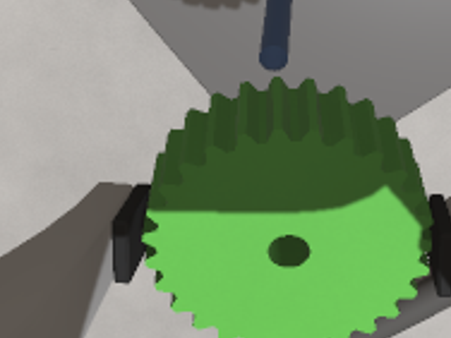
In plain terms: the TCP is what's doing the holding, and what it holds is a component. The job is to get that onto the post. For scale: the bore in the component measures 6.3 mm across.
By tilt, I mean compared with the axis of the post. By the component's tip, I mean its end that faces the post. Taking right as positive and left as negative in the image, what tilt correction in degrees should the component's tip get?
3°
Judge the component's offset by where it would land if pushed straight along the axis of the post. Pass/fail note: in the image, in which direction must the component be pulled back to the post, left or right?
Left
